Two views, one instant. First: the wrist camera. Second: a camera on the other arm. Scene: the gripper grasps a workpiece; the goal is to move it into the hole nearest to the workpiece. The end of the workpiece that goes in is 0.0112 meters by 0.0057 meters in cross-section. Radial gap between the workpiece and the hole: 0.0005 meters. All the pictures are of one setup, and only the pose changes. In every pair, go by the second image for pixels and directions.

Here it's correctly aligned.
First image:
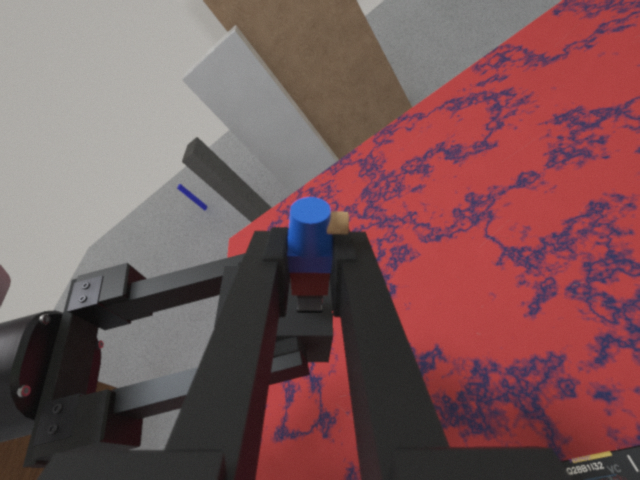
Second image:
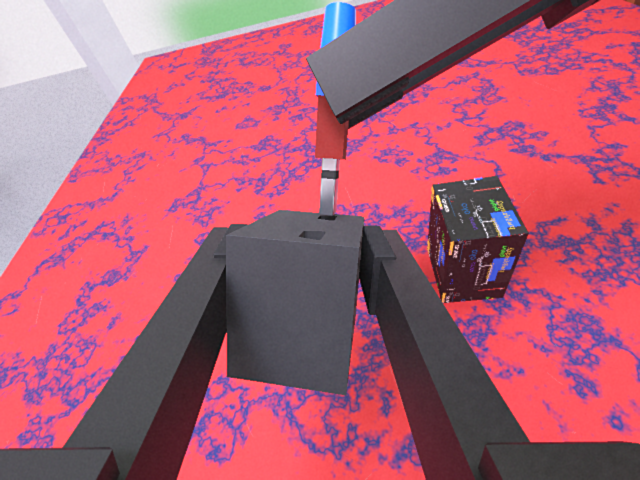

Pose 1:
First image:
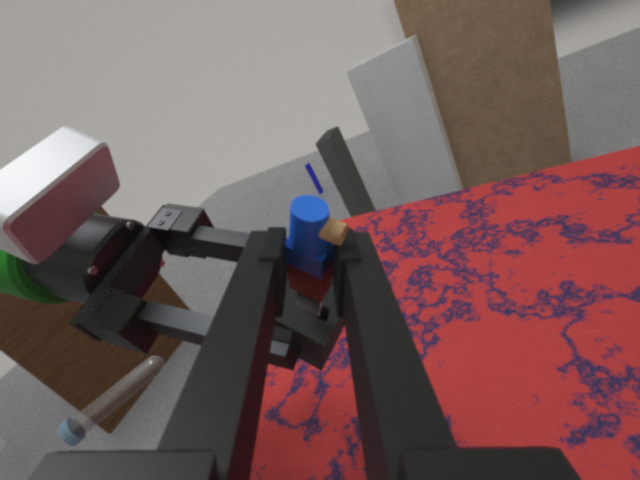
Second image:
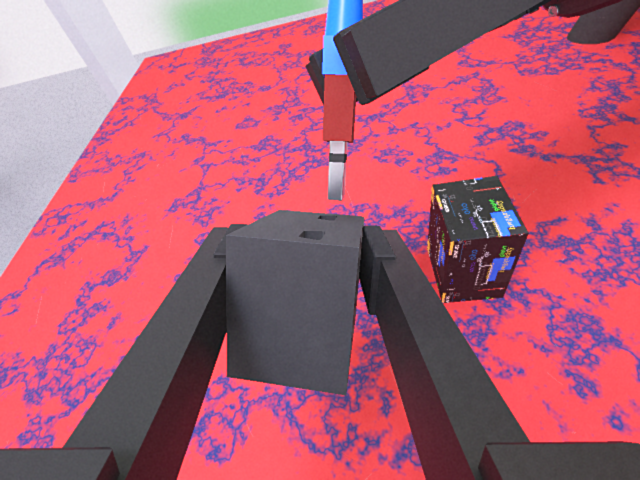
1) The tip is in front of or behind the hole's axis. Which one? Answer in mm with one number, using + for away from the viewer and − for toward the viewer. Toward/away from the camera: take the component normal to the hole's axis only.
-2.8
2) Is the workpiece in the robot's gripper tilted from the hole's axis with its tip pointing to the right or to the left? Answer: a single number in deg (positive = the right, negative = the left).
1.1
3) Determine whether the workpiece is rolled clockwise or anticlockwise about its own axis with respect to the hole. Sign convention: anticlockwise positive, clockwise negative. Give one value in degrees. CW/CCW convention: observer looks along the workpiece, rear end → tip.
0.6
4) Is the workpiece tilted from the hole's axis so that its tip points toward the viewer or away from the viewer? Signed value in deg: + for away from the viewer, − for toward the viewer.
1.2
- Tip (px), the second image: (335, 198)
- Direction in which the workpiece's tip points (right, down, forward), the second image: [-0.04, 0.97, 0.24]

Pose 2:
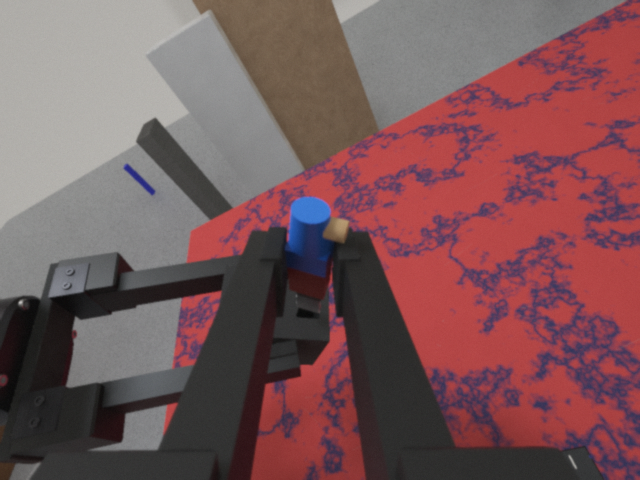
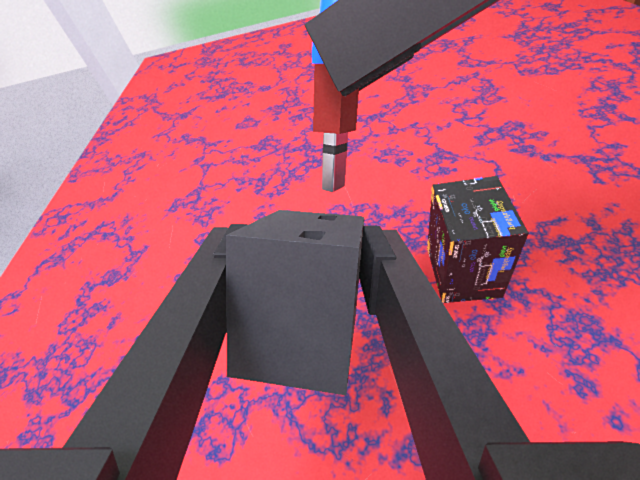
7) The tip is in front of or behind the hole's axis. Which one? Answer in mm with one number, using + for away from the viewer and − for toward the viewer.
-1.5
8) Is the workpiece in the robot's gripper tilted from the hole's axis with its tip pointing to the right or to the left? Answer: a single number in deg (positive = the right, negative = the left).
1.1
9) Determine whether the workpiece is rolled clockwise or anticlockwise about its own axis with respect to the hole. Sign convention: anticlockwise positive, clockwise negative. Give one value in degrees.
-17.9
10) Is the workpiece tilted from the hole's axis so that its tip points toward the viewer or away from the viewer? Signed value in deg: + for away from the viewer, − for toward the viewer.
10.4
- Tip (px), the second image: (332, 188)
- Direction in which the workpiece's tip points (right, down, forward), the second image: [-0.03, 0.92, 0.40]

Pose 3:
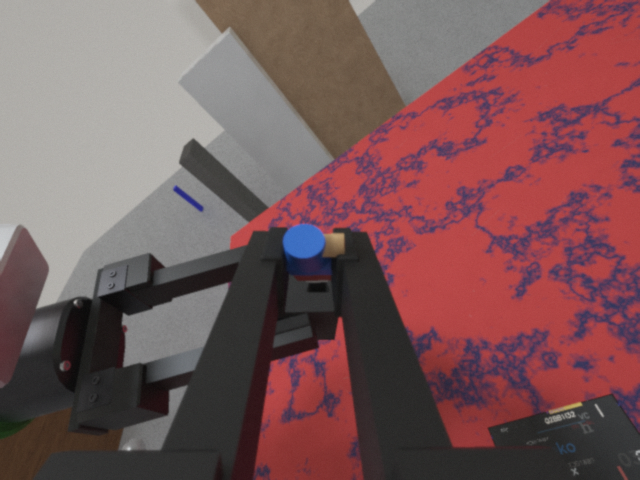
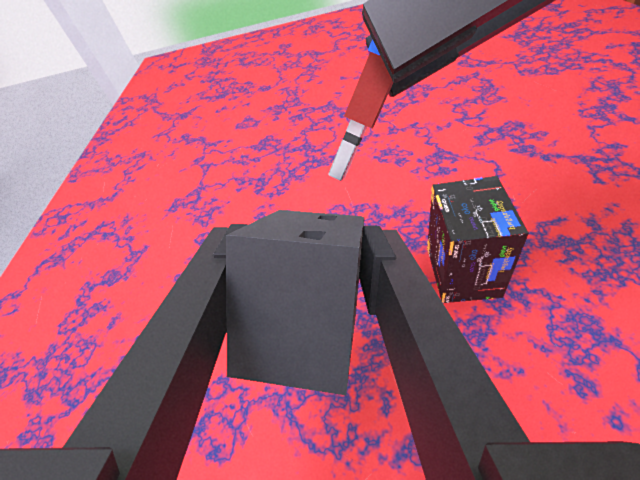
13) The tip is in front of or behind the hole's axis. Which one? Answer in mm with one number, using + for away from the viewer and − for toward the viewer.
-0.9
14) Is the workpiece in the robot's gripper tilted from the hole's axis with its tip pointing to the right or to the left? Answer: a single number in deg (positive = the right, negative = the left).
-19.2
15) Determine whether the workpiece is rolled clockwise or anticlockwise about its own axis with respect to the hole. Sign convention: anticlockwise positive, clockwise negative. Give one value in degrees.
-1.2
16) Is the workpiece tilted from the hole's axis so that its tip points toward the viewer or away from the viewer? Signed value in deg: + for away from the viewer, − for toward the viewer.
7.6
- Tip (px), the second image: (336, 176)
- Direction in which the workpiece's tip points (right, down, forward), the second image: [-0.38, 0.86, 0.34]

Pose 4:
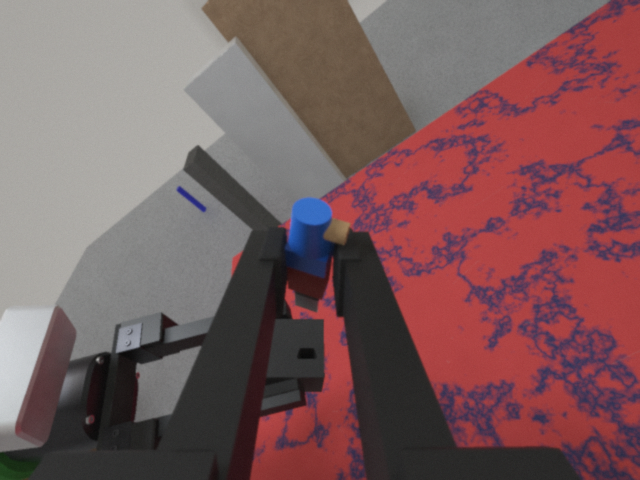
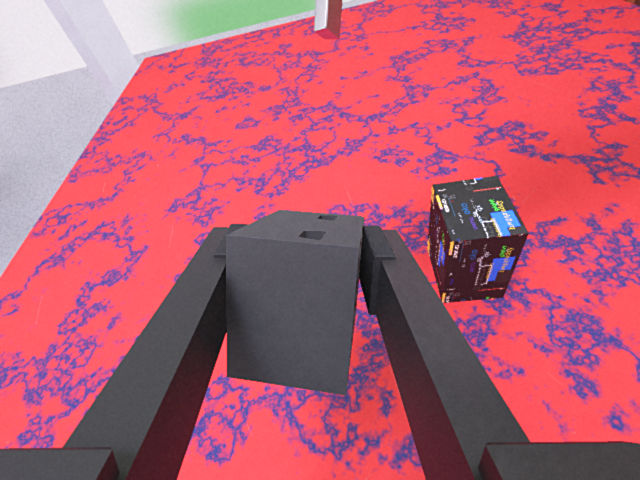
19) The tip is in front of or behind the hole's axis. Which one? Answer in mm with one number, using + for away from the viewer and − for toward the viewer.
0.8
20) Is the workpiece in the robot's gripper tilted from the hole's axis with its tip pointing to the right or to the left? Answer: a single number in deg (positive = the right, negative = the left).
-0.5
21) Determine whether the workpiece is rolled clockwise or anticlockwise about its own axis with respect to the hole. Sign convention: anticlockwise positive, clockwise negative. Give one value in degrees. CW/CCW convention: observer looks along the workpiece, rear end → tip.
-19.2
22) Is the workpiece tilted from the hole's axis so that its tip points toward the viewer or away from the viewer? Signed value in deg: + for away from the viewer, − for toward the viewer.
-0.5
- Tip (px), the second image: (326, 34)
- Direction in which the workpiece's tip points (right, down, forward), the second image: [-0.07, 0.97, 0.22]
